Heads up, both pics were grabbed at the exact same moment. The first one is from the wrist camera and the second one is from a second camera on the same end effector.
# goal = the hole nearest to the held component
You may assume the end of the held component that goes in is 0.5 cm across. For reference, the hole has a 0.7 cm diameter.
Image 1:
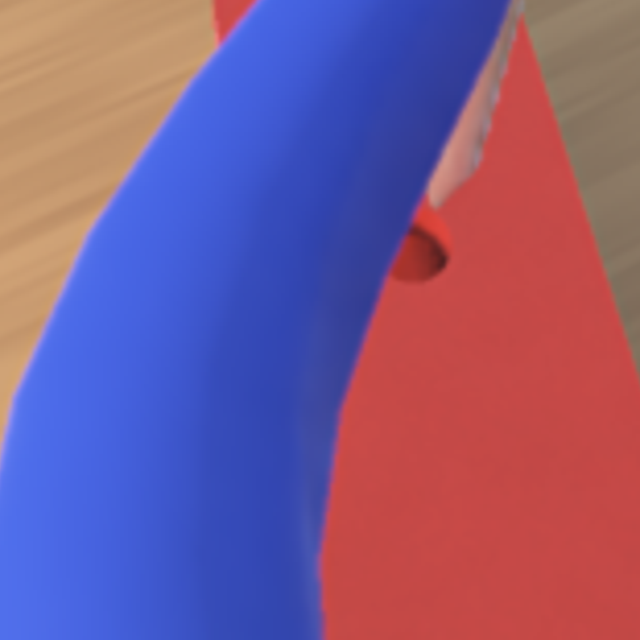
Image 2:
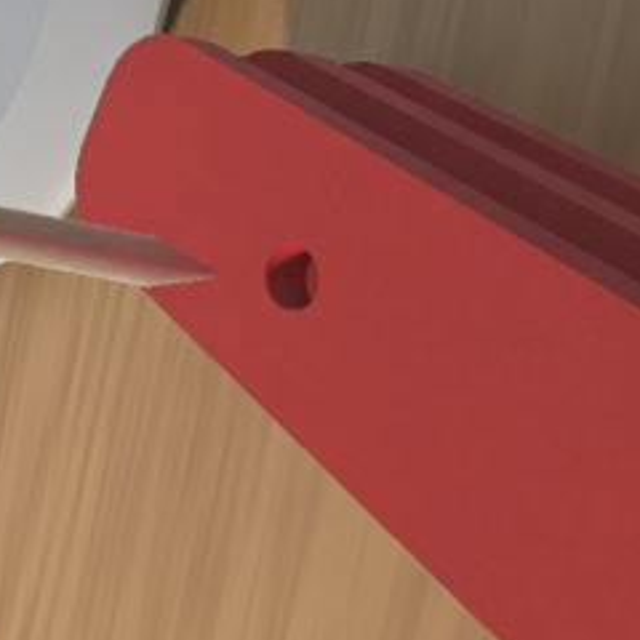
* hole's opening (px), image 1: (412, 244)
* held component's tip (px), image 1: (435, 204)
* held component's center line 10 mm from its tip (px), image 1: (453, 135)
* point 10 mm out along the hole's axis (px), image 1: (418, 180)
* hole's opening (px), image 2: (291, 277)
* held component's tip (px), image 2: (214, 273)
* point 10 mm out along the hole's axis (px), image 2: (201, 266)
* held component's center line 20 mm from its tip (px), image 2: (35, 239)
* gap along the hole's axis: 11 mm
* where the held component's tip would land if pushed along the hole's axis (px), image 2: (313, 285)
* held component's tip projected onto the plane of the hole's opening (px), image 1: (429, 273)
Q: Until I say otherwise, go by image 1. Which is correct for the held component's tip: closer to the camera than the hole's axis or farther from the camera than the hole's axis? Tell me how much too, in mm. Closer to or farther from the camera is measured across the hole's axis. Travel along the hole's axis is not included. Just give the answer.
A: closer, 2 mm
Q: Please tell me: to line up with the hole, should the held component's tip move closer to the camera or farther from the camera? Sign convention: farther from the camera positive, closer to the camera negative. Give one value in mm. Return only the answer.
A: 2
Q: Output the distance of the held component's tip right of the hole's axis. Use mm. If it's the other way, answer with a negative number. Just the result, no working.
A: 2
